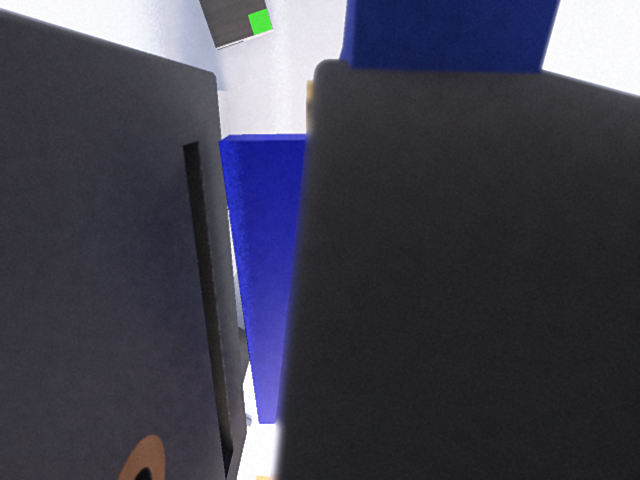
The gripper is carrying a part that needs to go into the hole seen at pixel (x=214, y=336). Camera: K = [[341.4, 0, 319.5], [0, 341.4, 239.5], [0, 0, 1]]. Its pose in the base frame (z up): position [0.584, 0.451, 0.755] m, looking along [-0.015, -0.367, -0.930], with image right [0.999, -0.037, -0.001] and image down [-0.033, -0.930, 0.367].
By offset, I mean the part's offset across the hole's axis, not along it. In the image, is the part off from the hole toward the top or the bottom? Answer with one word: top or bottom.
top
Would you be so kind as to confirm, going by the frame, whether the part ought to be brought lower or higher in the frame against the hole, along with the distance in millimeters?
Lower, 6 mm
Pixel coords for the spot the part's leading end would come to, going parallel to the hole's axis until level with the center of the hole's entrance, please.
(228, 303)
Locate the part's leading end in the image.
(245, 303)
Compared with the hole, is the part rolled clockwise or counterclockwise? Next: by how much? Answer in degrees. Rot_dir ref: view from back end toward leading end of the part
4° counterclockwise
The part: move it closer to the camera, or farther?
Closer
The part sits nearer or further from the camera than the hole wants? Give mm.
Further, 8 mm.
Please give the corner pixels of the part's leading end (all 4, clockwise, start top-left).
(217, 140), (228, 134), (262, 401), (258, 424)
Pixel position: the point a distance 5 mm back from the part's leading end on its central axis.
(272, 303)
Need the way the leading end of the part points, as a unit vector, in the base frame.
[-1.00, 0.02, -0.01]
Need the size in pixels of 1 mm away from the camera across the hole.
1.8
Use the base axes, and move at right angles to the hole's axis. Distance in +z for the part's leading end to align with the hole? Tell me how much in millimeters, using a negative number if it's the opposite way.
9
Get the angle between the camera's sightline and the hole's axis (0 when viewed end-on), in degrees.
74
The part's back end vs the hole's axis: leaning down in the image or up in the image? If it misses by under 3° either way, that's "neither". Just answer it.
neither
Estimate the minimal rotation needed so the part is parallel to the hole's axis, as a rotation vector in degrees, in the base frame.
[0, 1, -2]
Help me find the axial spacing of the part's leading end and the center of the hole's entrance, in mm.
3
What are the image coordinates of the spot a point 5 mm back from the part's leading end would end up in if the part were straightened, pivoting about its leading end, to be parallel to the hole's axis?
(272, 303)
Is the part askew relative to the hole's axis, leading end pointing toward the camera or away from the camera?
away
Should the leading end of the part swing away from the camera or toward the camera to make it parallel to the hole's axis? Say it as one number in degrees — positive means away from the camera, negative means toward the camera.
-2
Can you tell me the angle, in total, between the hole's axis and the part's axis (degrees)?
2
